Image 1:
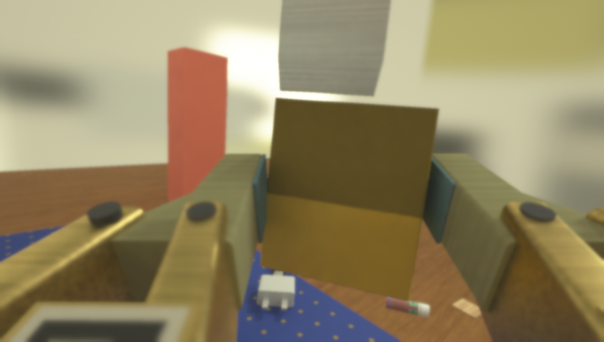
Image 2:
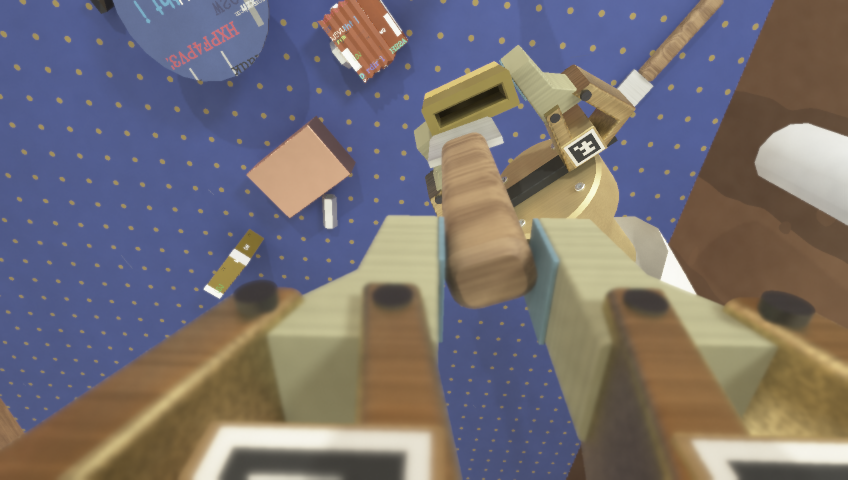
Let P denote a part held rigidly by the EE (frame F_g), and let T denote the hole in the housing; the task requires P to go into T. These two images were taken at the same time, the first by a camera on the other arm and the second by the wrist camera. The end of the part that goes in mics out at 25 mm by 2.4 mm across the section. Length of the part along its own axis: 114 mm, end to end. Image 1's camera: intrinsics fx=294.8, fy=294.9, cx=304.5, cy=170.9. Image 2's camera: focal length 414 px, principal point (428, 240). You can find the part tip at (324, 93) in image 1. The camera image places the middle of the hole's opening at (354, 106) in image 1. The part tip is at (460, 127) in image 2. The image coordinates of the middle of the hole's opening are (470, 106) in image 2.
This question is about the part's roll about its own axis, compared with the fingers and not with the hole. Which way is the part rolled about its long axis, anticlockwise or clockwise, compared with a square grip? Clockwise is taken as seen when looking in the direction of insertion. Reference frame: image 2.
anticlockwise
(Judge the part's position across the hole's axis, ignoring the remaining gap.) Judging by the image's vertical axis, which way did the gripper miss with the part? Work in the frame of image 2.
Down
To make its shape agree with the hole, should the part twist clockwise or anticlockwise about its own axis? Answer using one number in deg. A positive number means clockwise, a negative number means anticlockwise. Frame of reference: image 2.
-4
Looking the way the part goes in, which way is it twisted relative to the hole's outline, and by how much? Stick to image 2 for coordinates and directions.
Clockwise, 4°
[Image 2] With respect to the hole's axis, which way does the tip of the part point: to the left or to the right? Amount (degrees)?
0°
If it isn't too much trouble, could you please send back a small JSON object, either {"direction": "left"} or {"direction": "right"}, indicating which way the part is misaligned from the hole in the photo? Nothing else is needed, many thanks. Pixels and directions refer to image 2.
{"direction": "left"}
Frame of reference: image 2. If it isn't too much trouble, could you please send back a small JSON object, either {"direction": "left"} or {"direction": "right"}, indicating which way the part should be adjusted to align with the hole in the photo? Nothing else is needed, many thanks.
{"direction": "right"}
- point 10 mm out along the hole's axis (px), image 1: (359, 64)
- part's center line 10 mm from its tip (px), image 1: (329, 49)
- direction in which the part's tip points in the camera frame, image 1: [-0.10, 0.99, 0.12]
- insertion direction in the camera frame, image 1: [-0.10, 0.99, 0.12]
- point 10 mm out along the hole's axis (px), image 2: (471, 111)
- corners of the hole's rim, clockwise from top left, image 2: (434, 114), (501, 84), (506, 98), (440, 128)
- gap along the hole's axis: 1.8 mm
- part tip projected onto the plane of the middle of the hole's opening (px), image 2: (460, 126)
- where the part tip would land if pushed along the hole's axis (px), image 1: (323, 101)
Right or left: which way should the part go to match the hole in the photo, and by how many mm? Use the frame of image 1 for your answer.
Right, 7.5 mm
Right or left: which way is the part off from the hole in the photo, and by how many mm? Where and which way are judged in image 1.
Left, 7.5 mm
